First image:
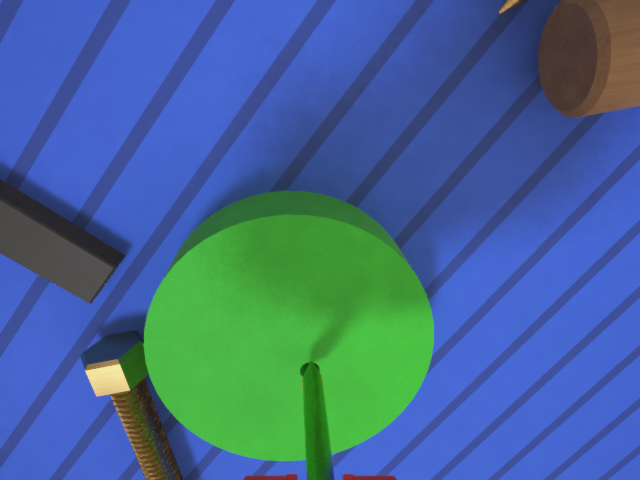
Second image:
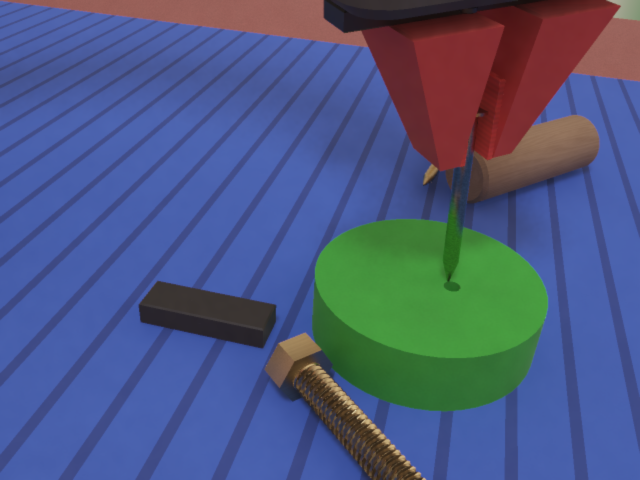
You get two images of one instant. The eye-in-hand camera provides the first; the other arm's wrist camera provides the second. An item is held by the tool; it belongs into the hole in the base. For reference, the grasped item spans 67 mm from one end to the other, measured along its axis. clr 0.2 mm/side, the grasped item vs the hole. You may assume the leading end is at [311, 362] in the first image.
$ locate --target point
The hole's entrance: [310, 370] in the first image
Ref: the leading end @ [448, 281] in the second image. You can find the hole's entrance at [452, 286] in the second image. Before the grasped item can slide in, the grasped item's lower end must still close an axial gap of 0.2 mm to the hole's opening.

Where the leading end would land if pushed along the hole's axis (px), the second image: [447, 281]
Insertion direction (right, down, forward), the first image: [-0.08, -0.36, 0.93]
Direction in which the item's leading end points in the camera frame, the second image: [-0.01, 0.87, 0.50]
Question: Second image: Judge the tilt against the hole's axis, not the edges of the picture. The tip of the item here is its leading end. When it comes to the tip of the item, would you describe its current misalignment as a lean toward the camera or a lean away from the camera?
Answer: Toward
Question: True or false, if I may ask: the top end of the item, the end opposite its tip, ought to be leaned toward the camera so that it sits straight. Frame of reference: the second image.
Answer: True
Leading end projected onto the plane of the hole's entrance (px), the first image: [311, 362]
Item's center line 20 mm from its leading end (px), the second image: [454, 234]
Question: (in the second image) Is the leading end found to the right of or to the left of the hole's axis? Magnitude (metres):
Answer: 0.0018 m left
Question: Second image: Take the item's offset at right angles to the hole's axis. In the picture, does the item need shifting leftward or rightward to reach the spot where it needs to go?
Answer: It needs shifting rightward.
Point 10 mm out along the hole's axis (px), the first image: [312, 392]
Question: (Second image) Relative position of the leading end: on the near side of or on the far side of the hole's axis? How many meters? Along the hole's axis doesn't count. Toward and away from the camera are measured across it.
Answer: 0.0027 m to the far side
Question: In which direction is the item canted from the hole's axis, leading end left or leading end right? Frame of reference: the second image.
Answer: Right
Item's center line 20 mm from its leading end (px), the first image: [314, 404]
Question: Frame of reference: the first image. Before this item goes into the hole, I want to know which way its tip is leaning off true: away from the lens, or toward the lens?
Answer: Away from the lens
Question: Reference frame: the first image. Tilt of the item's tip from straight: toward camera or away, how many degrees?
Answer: Away, 4°
